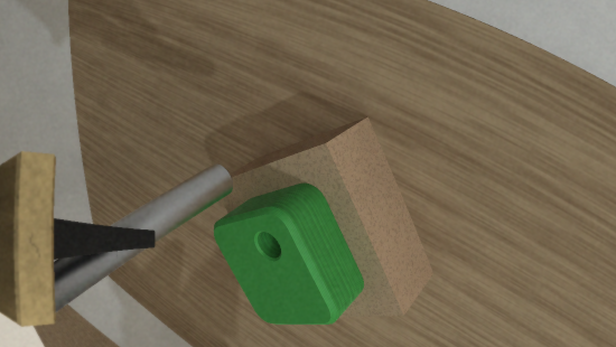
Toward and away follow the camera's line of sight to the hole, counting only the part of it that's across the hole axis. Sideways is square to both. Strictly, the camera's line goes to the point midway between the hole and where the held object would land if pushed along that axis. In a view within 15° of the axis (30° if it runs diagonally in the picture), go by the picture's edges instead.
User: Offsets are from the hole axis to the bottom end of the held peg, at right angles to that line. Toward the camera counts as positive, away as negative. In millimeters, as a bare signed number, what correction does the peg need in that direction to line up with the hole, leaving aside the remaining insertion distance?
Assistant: -19
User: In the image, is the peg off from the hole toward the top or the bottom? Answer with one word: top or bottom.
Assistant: top
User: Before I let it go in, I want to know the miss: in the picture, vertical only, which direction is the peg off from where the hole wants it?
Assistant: Up
